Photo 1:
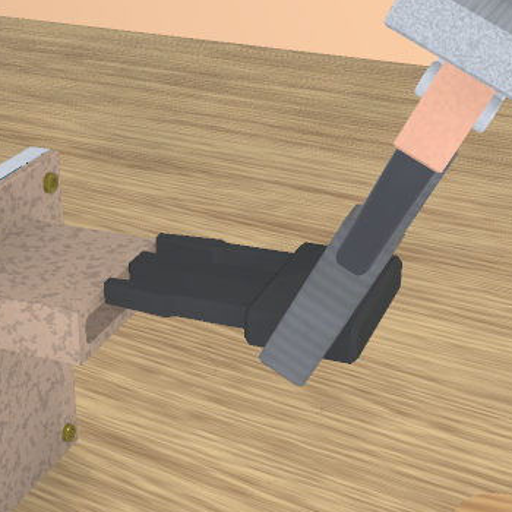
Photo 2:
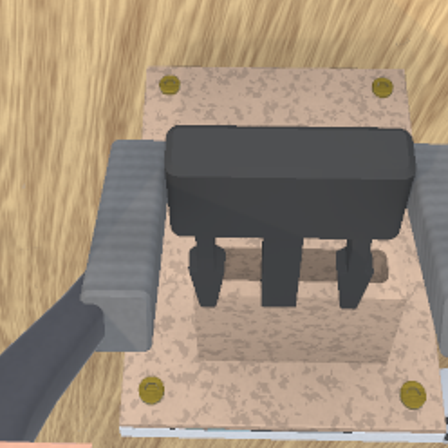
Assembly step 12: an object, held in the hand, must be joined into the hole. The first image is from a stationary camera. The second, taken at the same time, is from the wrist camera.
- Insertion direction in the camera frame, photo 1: [-0.90, -0.15, 0.42]
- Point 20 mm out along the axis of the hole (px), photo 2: (305, 210)
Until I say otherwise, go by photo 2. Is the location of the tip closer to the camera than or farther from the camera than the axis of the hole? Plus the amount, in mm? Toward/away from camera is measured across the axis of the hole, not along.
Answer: Closer, 6 mm
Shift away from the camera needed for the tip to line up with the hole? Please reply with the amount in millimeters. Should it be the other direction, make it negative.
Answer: 6
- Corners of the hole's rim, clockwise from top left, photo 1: (85, 318), (153, 256), (154, 281), (86, 346)
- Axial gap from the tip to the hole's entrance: 1 mm
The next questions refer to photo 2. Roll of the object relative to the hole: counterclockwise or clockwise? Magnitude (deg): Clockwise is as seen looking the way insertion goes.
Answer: 0°
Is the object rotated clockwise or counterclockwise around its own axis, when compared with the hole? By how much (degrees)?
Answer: 0°
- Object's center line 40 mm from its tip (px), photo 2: (287, 176)
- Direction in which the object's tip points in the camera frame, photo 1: [-0.90, -0.15, 0.42]
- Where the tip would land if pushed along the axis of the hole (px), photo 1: (129, 265)
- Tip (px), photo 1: (134, 266)
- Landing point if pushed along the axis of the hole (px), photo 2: (277, 297)
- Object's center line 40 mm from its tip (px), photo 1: (337, 300)
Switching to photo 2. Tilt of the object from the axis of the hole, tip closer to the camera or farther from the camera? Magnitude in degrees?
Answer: 0°
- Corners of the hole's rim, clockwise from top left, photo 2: (211, 247), (386, 249), (389, 282), (210, 280)
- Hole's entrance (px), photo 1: (122, 299)
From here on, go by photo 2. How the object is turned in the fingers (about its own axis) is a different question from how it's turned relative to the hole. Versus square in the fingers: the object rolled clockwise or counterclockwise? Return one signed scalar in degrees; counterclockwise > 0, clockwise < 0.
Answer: 0
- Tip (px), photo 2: (278, 294)
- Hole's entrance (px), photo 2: (299, 264)
